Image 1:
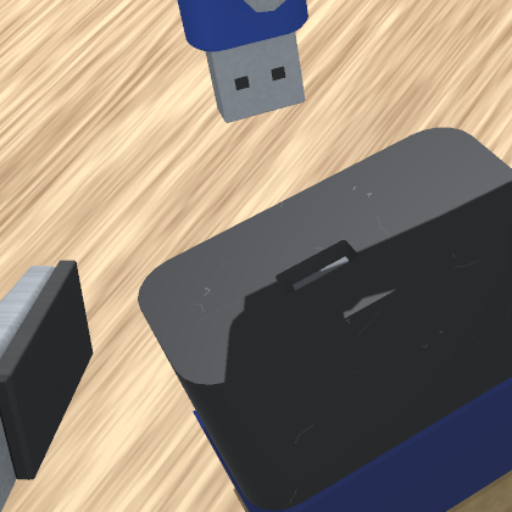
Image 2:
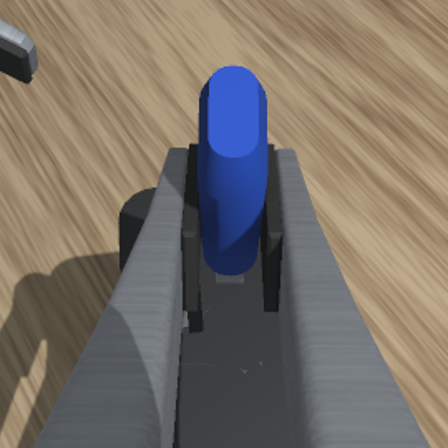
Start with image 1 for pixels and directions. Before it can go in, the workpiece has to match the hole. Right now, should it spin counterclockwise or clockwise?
counterclockwise
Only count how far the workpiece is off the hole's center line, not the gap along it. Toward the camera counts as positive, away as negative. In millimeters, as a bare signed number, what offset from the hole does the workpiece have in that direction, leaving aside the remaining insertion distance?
-8.0
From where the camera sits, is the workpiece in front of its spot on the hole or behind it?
behind
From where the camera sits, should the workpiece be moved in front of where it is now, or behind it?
in front
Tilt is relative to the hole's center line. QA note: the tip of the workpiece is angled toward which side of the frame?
Left
